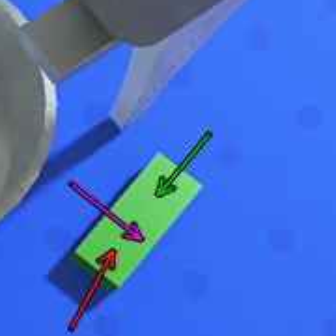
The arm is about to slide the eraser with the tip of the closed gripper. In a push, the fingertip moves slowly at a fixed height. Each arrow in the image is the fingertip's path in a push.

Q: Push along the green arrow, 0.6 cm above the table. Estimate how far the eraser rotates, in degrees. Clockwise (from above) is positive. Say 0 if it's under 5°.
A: 0
